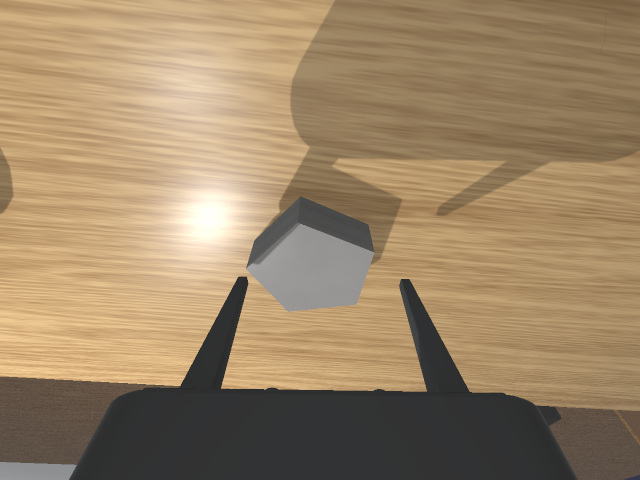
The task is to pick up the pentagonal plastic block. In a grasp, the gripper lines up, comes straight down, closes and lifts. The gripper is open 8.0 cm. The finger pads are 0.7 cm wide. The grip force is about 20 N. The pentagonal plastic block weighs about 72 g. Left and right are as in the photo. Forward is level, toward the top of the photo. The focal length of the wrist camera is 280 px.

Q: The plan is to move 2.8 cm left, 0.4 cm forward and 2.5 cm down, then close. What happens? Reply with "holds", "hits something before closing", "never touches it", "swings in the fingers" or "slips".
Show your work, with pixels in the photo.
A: Open fingertips: (208, 243) and (345, 246)
Their height above the table: 0.8 cm
Way in: a finger hits the pentagonal plastic block at (347, 268).
Answer: hits something before closing

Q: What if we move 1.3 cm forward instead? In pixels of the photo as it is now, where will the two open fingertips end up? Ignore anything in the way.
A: (243, 261) and (404, 264)

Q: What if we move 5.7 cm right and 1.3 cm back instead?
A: (354, 296) and (498, 298)

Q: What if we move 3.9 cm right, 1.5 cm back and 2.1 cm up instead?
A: (320, 332) and (480, 334)

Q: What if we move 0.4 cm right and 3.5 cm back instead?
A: (263, 319) and (395, 321)

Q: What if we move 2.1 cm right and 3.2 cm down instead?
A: (292, 241) and (423, 243)

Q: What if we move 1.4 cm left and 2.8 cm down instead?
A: (233, 245) and (366, 247)
